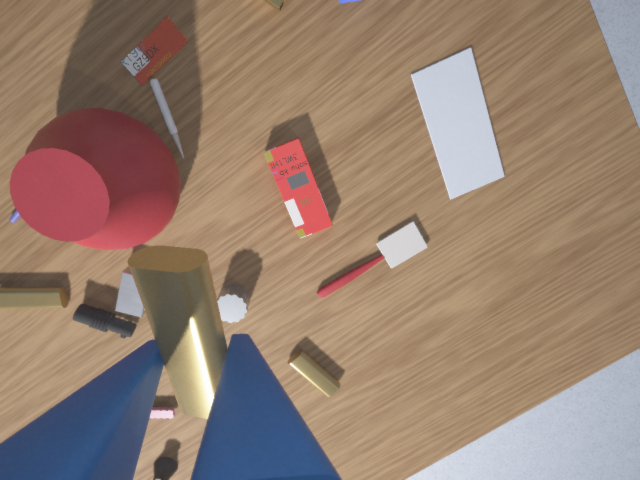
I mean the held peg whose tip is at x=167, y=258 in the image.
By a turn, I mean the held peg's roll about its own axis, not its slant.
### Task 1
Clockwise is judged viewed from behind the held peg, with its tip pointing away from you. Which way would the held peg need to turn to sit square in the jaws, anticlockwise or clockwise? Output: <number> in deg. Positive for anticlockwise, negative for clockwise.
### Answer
-16
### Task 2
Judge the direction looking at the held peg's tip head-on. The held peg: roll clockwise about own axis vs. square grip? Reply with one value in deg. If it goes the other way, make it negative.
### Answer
+16
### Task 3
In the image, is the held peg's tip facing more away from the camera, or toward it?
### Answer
Toward
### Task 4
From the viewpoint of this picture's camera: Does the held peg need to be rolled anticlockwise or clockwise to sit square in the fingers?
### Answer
Anticlockwise
